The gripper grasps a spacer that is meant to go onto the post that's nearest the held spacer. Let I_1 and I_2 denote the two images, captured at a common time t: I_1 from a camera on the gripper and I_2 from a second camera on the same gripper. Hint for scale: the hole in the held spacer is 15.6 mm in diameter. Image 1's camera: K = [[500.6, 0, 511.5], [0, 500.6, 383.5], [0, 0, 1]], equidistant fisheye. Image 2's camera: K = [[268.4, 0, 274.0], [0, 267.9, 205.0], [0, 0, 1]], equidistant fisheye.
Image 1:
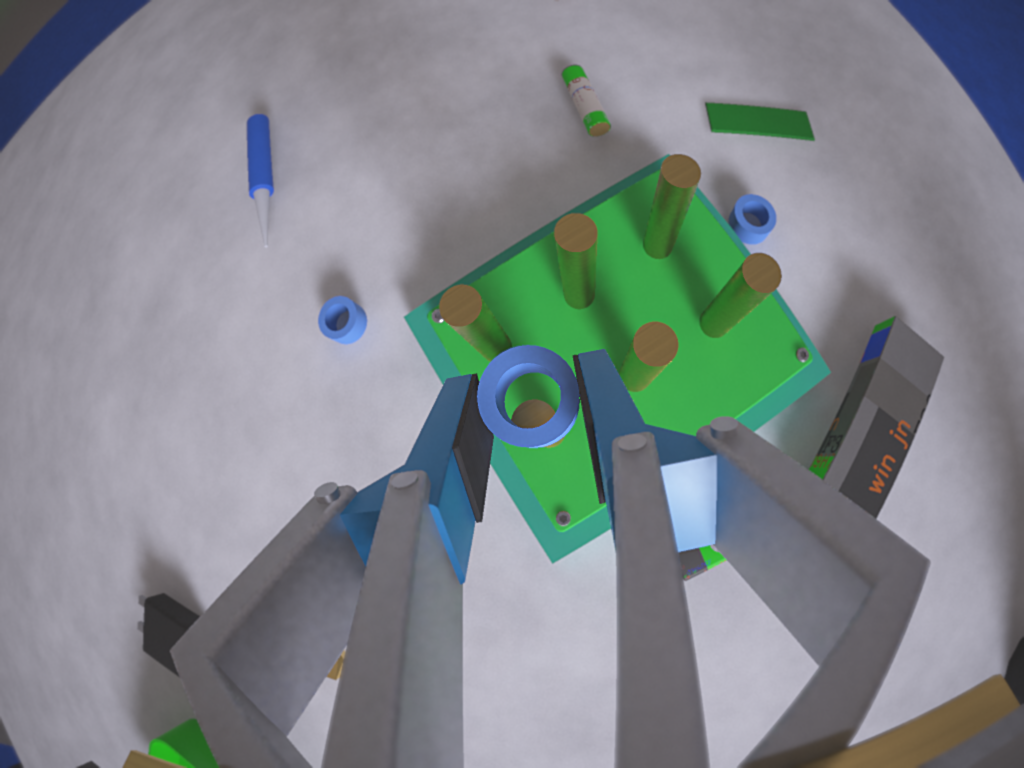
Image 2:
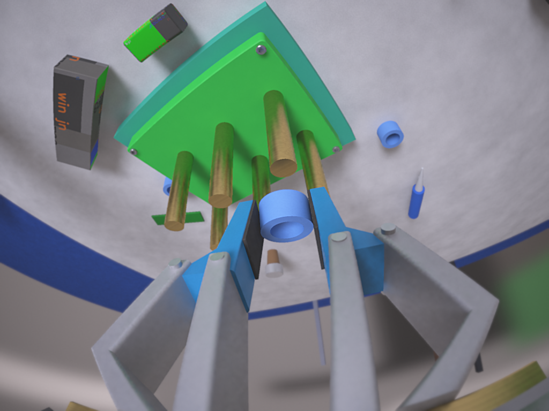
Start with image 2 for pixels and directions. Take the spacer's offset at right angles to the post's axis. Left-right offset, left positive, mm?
2 mm

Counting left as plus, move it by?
-2 mm

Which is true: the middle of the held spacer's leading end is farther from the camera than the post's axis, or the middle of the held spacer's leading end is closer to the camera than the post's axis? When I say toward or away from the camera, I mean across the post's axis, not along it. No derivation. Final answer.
Farther

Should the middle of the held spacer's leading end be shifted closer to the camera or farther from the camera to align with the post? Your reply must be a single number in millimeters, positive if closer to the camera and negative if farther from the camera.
4
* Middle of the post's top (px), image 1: (533, 422)
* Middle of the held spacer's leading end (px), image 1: (533, 401)
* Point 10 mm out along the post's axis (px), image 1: (530, 420)
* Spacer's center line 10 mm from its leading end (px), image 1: (529, 397)
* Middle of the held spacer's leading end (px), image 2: (283, 204)
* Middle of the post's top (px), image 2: (283, 168)
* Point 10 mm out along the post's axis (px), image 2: (285, 183)
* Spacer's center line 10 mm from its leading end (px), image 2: (286, 222)
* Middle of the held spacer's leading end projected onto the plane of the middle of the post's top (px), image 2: (280, 174)
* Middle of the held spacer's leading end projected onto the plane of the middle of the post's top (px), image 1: (540, 407)
